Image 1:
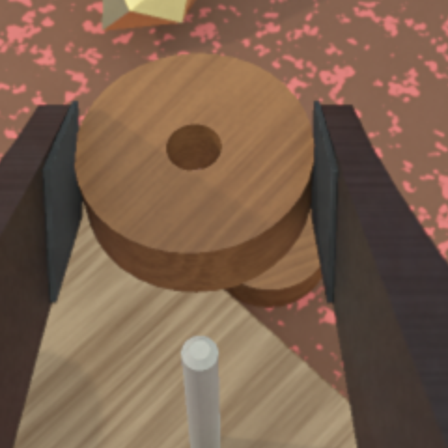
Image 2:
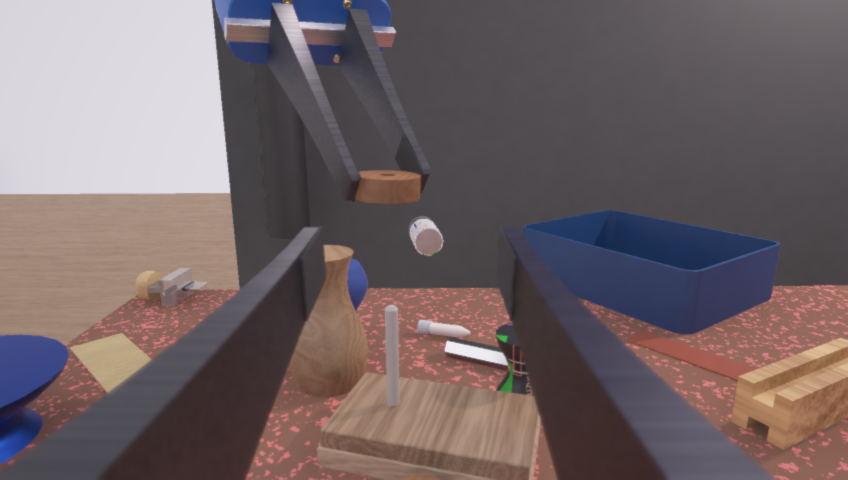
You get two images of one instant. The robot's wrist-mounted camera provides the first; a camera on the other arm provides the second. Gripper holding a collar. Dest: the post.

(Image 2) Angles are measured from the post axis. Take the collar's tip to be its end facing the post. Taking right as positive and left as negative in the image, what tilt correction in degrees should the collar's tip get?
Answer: 2°

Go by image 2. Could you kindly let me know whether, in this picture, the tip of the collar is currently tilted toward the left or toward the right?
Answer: The tip is tilted toward the left.

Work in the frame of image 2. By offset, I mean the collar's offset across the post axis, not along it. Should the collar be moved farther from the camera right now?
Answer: Yes

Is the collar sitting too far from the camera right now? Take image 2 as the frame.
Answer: No

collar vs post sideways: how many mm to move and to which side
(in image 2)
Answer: 1.0 mm, right

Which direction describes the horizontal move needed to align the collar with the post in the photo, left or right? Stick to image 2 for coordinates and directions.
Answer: Right
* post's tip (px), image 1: [199, 349]
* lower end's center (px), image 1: [198, 191]
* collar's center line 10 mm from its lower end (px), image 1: [194, 150]
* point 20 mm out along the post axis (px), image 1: [196, 300]
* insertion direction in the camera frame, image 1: [0.01, 0.55, 0.83]
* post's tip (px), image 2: [391, 306]
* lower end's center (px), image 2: [387, 197]
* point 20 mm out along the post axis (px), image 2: [390, 267]
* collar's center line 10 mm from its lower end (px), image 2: [387, 176]
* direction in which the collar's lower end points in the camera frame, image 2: [-0.04, 0.97, 0.26]
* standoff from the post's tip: 5.36 cm
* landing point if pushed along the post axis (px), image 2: [389, 306]
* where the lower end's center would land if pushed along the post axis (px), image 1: [206, 348]
